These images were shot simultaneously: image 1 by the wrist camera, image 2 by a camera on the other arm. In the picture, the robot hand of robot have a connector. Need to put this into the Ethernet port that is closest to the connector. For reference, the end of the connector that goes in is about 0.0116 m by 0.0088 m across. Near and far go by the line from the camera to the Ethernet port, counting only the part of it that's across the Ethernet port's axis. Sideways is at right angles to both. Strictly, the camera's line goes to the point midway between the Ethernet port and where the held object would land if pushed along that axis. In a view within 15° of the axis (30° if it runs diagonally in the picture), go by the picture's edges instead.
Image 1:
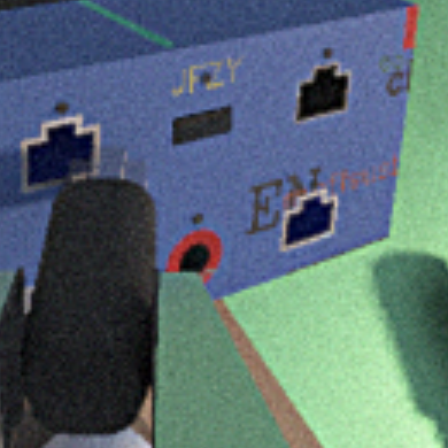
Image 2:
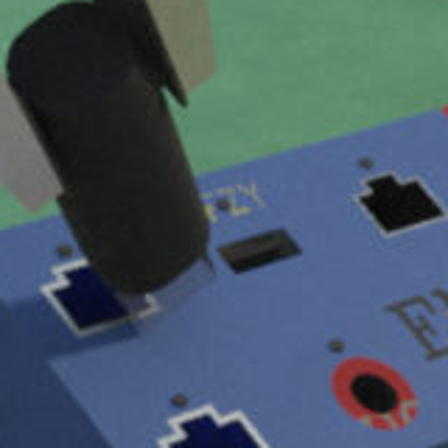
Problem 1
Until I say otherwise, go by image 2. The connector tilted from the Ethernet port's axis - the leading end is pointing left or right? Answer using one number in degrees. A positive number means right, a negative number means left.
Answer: +20

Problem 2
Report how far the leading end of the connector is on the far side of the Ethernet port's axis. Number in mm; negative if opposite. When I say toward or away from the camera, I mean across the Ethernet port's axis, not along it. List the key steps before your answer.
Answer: Image 2: leading end at (167, 288), Ethernet port at (101, 299)
Image 1: leading end at (110, 178), Ethernet port at (61, 158)
Let g be the gap along the axis, d the offset away from image 2's camera, and s the offset to the right in image 2
s ≈ 7.0 mm
In image 2 it looks 4.8 mm out along the axis: 0.73 g + 0.69 d - 0.01 s = 4.8
In image 1 it looks -2.2 mm across the axis (down is positive): -0.98 d + 0.18 s = -2.2
Solving: g = 3.3 mm, d = 3.5 mm
Final answer: +3.5

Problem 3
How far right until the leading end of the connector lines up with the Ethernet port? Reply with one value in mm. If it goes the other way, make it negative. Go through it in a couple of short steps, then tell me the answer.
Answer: Leading end at (167, 288), Ethernet port at (101, 299)
Gap along the axis ≈ 3.4 mm
Pushed straight in, it lands at (158, 306)
Its miss has a component of 54.6 px right
Scale that way ≈ 7.84 px/mm
Offset = 54.6 / 7.84 = 7.0 mm
Final answer: -7.0

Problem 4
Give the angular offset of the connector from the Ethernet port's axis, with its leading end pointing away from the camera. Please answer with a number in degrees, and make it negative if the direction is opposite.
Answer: +29
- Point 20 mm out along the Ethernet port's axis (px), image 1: (130, 210)
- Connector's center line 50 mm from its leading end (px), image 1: (87, 358)
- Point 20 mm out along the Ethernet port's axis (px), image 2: (151, 189)
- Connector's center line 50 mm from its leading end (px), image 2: (84, 90)
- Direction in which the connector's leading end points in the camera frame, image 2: [0.13, 0.28, 0.95]
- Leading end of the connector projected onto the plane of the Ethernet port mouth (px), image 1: (98, 169)

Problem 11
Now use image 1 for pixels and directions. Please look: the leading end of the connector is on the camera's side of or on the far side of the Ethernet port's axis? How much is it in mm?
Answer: Far side, 7.5 mm
